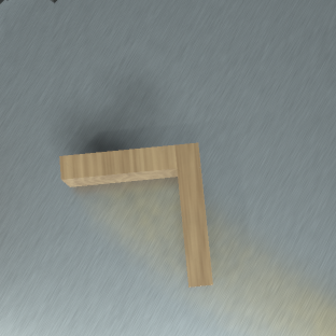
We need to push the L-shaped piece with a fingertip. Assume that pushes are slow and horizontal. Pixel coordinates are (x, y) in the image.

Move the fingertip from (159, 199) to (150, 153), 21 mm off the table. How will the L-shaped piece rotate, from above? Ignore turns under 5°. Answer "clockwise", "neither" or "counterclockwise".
neither
